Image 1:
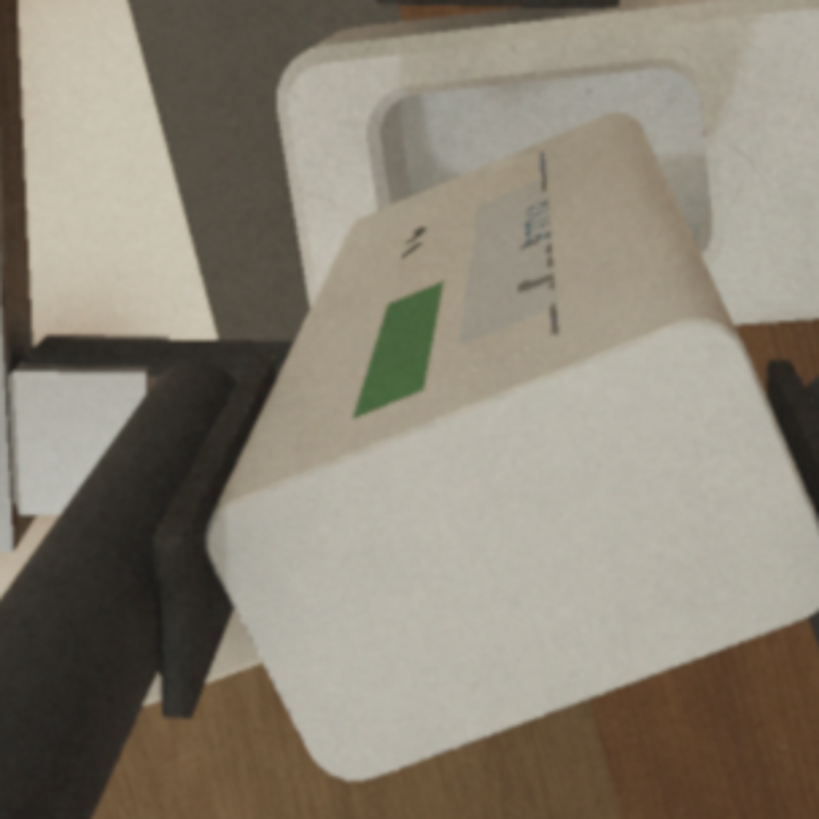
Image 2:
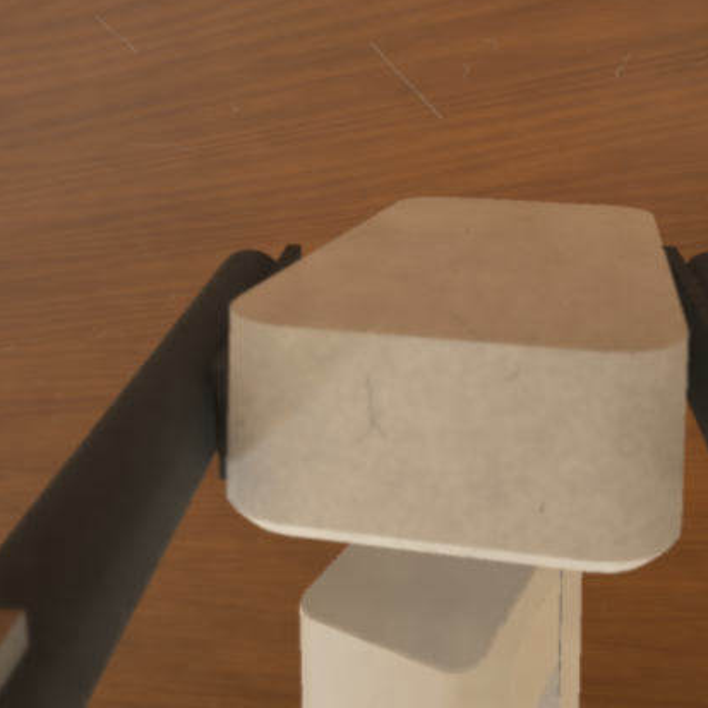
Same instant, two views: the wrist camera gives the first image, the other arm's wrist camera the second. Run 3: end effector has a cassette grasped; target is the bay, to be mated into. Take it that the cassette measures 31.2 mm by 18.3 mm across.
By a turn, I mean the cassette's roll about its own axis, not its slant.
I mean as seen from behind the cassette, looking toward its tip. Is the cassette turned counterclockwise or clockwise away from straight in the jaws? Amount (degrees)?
counterclockwise, 24°

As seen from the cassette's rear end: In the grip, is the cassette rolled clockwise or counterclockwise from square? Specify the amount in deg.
counterclockwise, 24°

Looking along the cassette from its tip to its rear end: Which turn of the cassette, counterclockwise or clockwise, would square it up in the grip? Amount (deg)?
counterclockwise, 24°

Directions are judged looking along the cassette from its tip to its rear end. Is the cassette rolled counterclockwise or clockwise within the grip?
clockwise
